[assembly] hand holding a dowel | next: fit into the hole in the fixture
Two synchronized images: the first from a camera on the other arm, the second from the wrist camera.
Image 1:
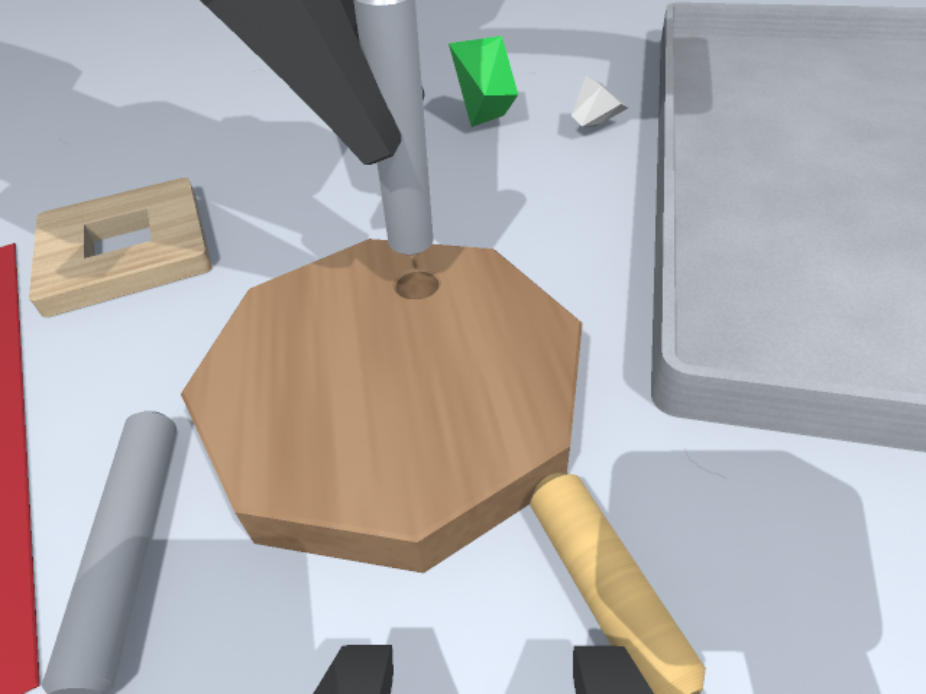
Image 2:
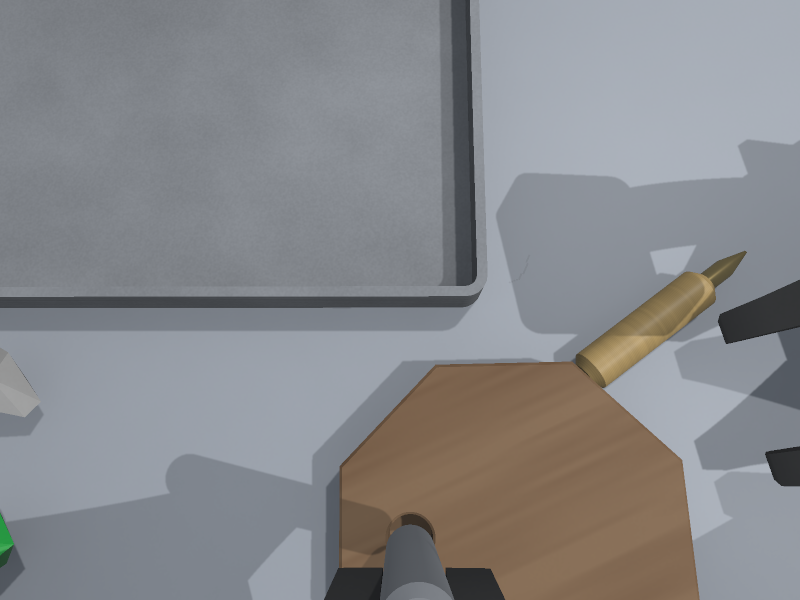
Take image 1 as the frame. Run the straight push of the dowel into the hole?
Yes. It's lined up and straight, so push it straight in.
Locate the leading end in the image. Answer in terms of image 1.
[411, 244]
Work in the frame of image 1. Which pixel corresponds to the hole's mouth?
[416, 283]
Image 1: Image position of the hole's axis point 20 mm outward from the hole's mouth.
[407, 209]
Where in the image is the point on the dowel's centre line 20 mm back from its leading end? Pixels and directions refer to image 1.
[402, 163]
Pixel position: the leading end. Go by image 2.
[410, 549]
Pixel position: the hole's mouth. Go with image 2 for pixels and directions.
[410, 538]
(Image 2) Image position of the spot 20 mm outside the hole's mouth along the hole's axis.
[410, 559]
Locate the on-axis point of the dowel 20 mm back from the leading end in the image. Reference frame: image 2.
[412, 571]
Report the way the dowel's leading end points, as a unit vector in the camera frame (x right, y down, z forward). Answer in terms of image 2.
[0.00, 0.25, 0.97]
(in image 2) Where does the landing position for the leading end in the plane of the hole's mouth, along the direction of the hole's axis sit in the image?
[410, 538]
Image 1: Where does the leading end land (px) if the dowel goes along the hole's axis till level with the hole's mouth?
[416, 283]
